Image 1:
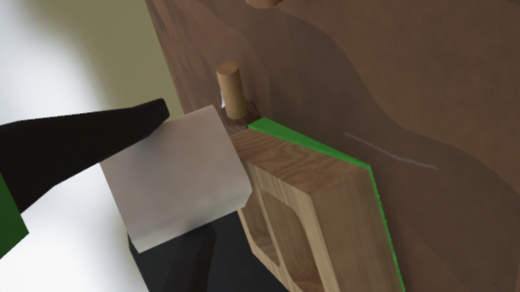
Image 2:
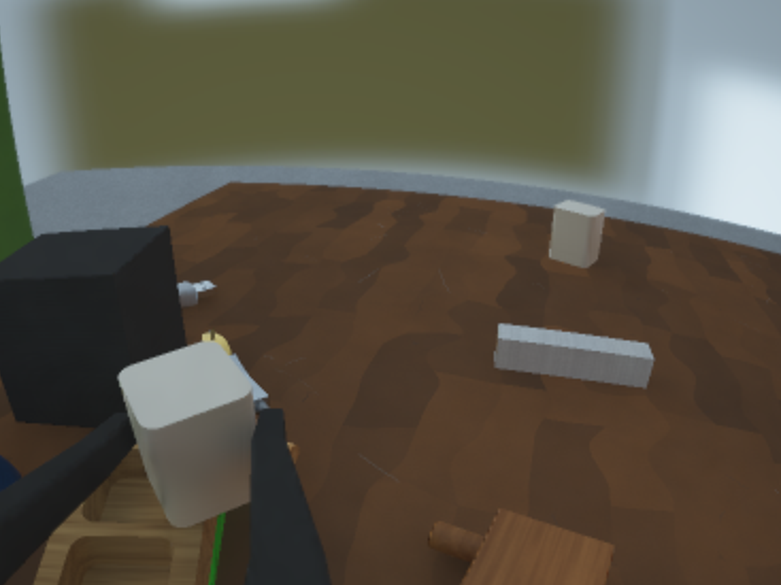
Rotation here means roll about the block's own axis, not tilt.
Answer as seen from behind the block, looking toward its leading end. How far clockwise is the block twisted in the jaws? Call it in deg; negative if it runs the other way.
-28.8
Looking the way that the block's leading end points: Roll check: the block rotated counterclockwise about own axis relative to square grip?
Yes
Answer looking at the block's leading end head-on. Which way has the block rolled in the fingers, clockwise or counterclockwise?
Clockwise
